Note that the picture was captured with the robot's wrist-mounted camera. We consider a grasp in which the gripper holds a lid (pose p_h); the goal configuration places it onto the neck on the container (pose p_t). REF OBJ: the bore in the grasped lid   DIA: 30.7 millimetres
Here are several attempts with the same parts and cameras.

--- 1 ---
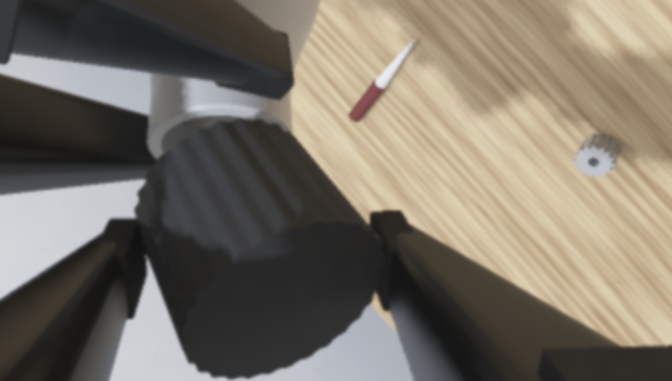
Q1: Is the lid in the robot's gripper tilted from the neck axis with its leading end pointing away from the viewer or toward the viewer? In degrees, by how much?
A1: Away, 24 deg
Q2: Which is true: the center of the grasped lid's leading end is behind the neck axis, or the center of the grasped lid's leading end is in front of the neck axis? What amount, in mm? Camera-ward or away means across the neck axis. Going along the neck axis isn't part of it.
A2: In front, 3 mm
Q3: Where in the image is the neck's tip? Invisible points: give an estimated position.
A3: (221, 148)
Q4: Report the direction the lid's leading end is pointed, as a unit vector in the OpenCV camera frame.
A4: [-0.41, -0.60, 0.69]

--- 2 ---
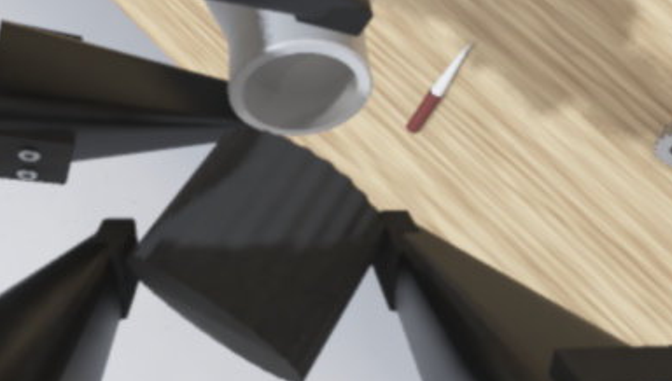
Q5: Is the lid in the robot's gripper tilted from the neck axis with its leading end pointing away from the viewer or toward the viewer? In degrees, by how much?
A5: 0 deg
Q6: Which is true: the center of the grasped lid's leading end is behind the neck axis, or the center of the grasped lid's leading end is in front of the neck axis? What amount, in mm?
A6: 0 mm
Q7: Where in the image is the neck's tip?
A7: (300, 95)
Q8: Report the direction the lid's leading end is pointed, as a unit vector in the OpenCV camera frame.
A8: [0.54, -0.75, 0.38]

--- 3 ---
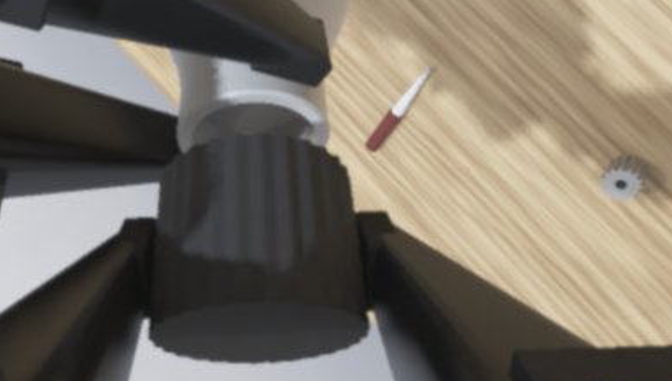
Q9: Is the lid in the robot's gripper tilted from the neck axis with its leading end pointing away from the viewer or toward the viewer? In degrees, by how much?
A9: 0 deg
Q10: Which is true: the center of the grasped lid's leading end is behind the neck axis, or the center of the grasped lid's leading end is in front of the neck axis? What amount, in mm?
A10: 0 mm
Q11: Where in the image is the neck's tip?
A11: (254, 142)
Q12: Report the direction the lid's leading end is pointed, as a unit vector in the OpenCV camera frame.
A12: [-0.03, -0.86, 0.51]

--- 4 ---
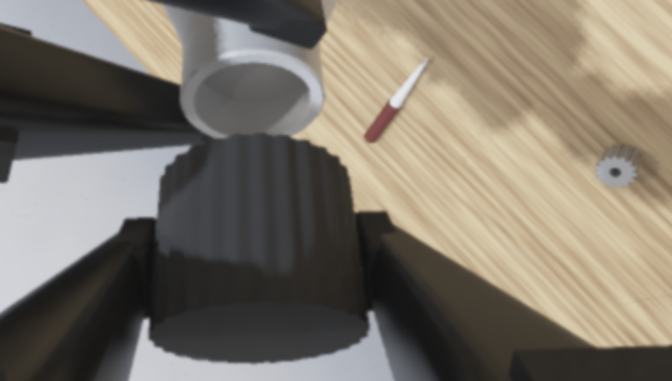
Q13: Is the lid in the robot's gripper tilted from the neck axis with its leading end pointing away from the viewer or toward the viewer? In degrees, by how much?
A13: 0 deg
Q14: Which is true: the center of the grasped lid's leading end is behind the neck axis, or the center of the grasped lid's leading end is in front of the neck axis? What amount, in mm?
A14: 0 mm
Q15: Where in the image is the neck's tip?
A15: (253, 104)
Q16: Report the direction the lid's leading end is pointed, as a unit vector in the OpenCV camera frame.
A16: [-0.03, -0.86, 0.51]

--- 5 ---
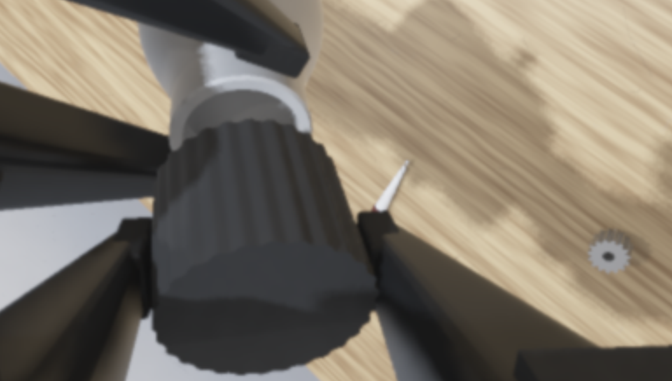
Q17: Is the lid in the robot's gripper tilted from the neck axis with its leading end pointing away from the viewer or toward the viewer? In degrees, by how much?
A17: Away, 2 deg
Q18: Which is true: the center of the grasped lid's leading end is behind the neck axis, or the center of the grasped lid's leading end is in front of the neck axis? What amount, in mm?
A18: Behind, 2 mm
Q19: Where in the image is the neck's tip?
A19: (241, 138)
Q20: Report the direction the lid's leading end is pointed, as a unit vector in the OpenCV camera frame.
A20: [-0.14, -0.68, 0.72]

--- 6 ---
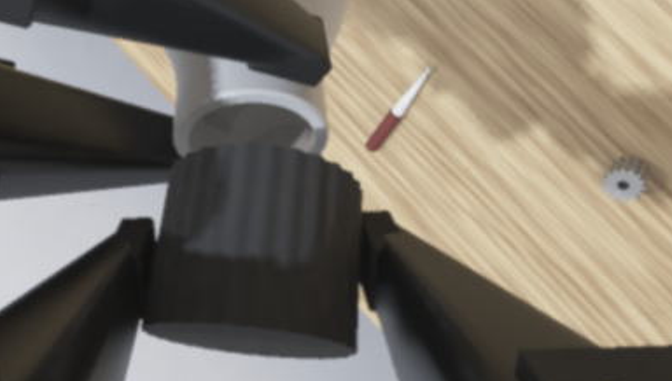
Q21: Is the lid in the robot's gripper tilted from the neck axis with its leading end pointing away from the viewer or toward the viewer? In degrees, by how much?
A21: Toward, 7 deg
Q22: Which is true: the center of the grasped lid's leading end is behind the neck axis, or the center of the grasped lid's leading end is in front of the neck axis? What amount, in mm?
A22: Behind, 1 mm
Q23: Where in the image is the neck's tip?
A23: (251, 143)
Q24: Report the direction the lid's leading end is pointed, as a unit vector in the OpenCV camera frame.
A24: [0.10, -0.91, 0.39]
